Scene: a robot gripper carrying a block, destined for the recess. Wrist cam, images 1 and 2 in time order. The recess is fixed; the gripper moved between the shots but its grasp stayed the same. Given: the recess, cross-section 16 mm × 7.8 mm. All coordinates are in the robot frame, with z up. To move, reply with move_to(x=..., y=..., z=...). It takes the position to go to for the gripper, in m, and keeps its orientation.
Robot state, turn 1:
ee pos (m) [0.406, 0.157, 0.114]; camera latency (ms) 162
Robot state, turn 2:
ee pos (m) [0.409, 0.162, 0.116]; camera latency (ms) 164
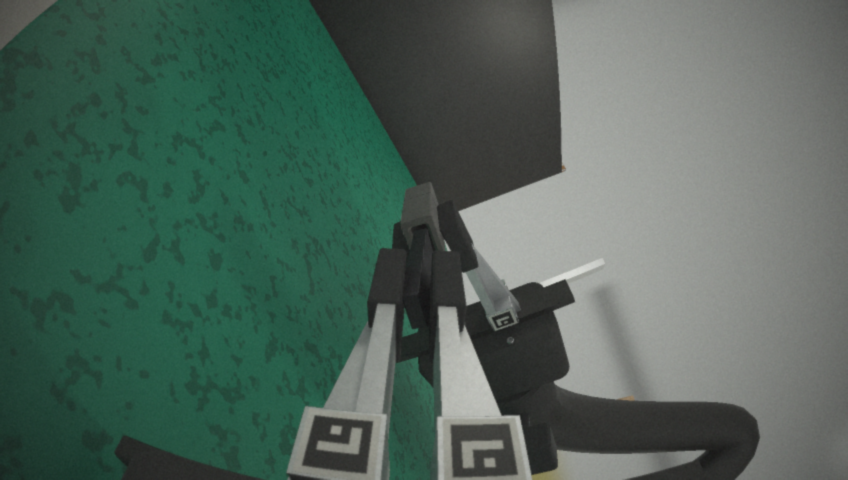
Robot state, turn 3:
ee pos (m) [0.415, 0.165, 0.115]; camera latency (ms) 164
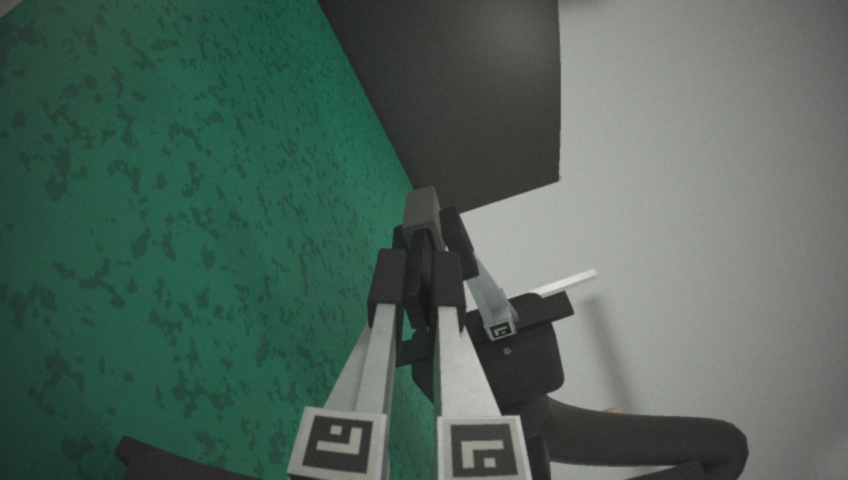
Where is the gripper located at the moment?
[0.415, 0.165, 0.115]
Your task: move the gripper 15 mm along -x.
move_to(x=0.400, y=0.165, z=0.115)
